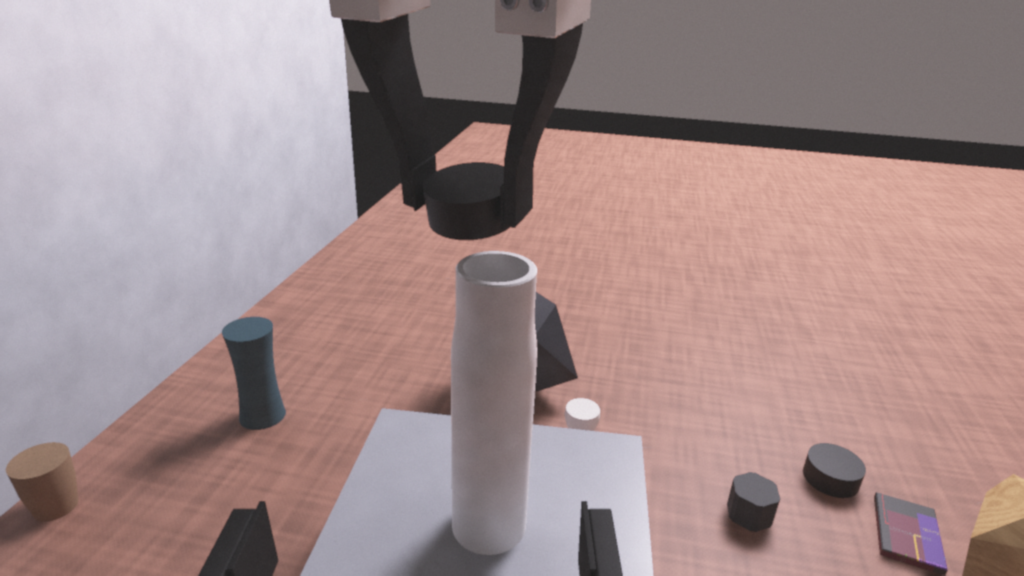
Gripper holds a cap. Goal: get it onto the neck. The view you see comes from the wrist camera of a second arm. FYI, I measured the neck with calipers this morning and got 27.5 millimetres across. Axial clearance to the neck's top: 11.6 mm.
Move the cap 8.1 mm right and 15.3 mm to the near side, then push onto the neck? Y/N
No. Swing the cap's top 6° right and 8° to the far side, pivoting on its leading end. Then make that move, and guide it straight on.
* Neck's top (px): (496, 267)
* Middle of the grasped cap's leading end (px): (473, 217)
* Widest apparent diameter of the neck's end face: 78 px
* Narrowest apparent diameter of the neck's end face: 34 px
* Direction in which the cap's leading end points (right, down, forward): [0.07, 0.82, 0.56]
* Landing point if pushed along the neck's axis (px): (473, 248)
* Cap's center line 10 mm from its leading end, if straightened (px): (473, 190)
